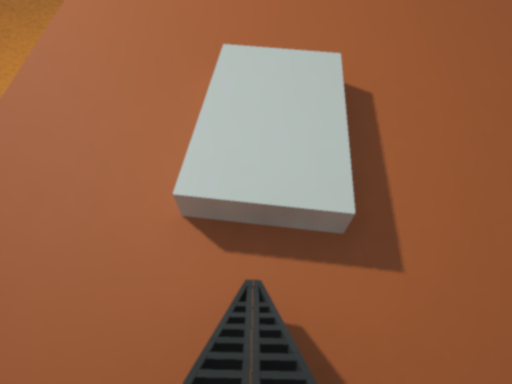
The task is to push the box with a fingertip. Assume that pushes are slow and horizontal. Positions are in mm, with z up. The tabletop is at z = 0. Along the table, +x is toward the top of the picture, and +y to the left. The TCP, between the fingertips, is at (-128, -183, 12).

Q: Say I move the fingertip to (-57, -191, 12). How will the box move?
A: It slides along with almost no turn.
